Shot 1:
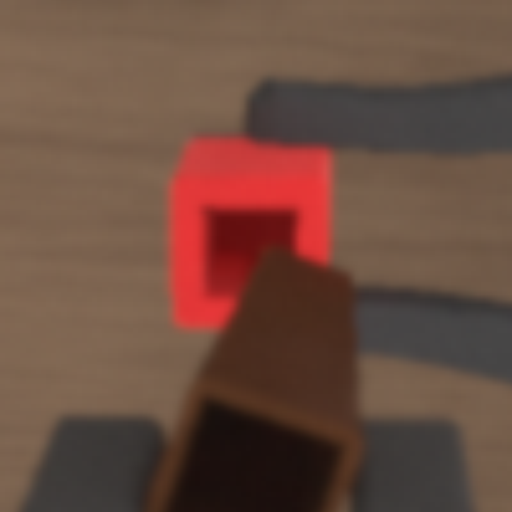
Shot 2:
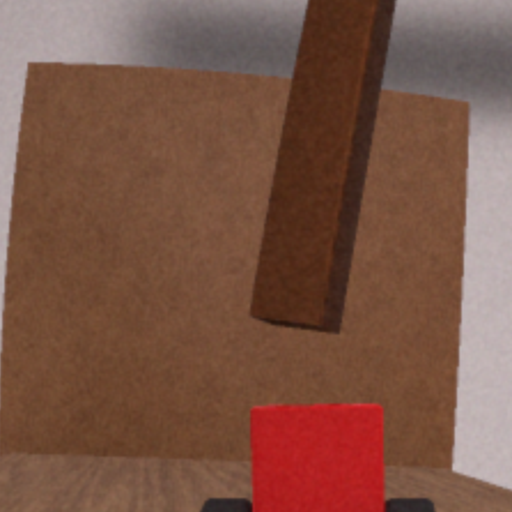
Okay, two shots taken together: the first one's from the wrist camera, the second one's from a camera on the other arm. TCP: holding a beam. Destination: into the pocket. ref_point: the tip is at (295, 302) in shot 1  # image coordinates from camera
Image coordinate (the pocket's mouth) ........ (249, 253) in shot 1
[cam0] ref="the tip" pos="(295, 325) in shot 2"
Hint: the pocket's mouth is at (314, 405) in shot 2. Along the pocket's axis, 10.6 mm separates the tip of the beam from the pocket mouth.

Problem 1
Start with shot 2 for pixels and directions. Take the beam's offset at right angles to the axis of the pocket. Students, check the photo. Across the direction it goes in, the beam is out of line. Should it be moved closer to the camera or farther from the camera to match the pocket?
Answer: Farther

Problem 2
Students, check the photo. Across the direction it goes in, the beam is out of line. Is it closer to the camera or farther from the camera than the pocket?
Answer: Closer

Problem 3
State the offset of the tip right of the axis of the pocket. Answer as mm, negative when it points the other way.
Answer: -2.3

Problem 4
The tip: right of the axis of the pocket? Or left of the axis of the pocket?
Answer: Left

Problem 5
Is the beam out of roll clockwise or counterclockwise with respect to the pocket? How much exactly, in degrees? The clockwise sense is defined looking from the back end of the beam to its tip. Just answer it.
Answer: 19° clockwise

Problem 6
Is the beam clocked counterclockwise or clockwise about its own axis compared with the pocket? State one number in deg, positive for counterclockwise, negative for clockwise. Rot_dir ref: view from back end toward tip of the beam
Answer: -19

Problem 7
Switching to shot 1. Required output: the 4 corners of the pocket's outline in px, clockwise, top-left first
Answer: (200, 205), (298, 206), (297, 300), (201, 299)

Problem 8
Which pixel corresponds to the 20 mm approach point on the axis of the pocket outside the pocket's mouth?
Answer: (240, 304)

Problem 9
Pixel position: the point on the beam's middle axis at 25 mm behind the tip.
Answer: (289, 330)

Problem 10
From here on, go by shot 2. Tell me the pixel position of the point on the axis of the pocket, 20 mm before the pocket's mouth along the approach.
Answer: (311, 260)

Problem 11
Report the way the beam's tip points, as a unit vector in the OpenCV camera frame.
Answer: [-0.16, 0.98, 0.06]

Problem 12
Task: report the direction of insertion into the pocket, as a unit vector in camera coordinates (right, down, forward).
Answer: [0.02, 1.00, 0.08]

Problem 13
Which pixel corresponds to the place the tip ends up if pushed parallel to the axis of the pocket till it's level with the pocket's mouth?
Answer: (296, 406)

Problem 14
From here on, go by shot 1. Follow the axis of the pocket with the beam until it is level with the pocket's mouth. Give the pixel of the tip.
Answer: (298, 275)

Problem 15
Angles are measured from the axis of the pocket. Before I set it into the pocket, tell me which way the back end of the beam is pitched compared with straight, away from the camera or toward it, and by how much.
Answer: Toward the camera by 10°

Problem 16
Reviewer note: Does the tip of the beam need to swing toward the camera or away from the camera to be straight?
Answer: The tip needs to swing 10° toward the camera.

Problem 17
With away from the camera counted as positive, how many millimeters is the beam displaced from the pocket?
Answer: 1.8 mm

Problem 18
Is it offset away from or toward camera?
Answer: Away
